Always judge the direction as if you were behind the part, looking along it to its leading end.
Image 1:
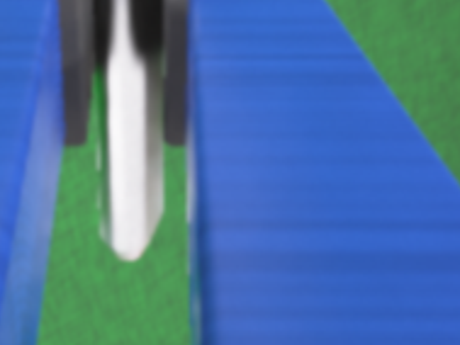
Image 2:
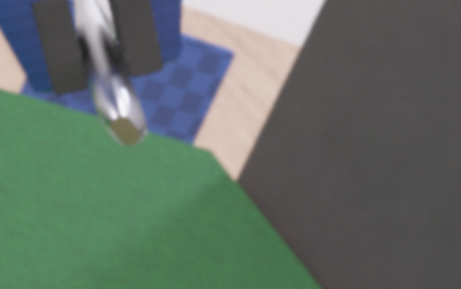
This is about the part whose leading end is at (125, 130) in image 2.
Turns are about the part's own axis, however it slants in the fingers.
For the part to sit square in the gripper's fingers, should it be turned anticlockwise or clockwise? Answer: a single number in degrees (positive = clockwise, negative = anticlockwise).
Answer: -24
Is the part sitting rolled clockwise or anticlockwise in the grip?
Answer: Clockwise
